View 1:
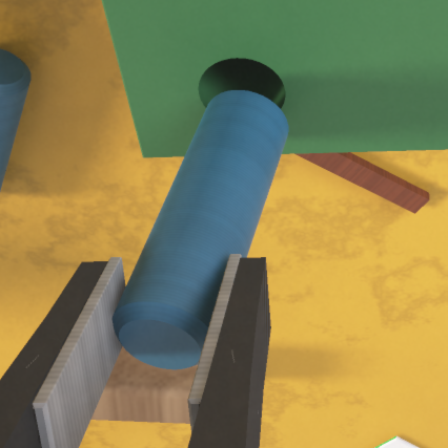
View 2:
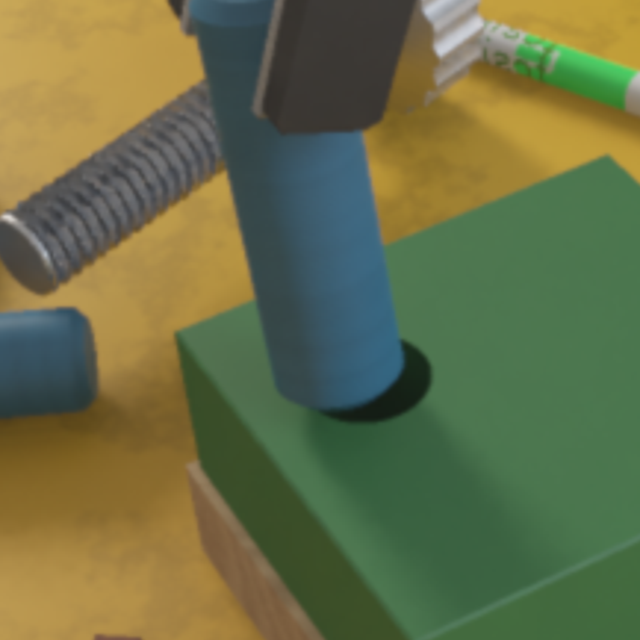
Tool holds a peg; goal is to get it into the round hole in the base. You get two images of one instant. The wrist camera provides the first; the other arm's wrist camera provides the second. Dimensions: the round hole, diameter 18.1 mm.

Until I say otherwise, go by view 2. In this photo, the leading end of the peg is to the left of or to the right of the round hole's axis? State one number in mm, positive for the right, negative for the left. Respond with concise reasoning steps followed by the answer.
Tip at (340, 381), round hole at (367, 378)
Gap along the axis ≈ 2.6 mm
Pushed straight in, it lands at (342, 395)
Its miss has a component of 26.3 px to the left
Scale that way ≈ 7.3 px/mm
Offset = 26.3 / 7.3 = 3.6 mm
=> -3.6

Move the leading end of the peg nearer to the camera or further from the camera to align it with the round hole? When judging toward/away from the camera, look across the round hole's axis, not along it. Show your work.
View 2: tip at (340, 381), round hole at (367, 378)
View 1: tip at (249, 116), round hole at (242, 92)
Let g be the gap along the axis, d the offset away from view 2's camera, and s the offset to the right in view 2
s ≈ -3.6 mm
In view 2 it looks -0.1 mm out along the axis: 0.74 g + 0.67 d + 0.01 s = -0.1
In view 1 it looks 2.3 mm across the axis (right is positive): -0.98 d + 0.19 s = 2.3
Solving: g = 2.7 mm, d = -3.0 mm
=> further

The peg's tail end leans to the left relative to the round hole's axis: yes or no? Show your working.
Tip at (340, 381)
50 mm back along its center line: (271, 39)
If it were straight, that would be at (304, 66)
The difference has a component of 30.0 px to the left
At about 8.4 px/mm, that's 30.0 / 8.4 = 3.6 mm
Its tail end leans asin(3.6 / 50) = 4° that way, so its tip points to the right
=> yes

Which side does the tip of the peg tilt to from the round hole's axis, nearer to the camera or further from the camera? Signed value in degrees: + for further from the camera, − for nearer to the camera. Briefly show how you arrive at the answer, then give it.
If it were straight, the peg would be seen about 48° from end-on
It's seen about 57° from end-on
Its tail end leans 57 - 48 = 9° further from the camera, so its tip points nearer to the camera
=> -9
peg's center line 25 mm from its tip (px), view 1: (216, 201)
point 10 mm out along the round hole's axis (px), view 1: (237, 123)
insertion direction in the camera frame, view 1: [-0.03, -0.66, 0.75]
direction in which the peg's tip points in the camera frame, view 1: [0.14, -0.66, 0.74]
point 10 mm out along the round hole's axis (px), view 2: (361, 322)
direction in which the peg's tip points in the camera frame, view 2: [0.16, 0.75, 0.64]
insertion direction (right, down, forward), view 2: [0.08, 0.66, 0.75]
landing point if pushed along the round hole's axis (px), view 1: (250, 108)
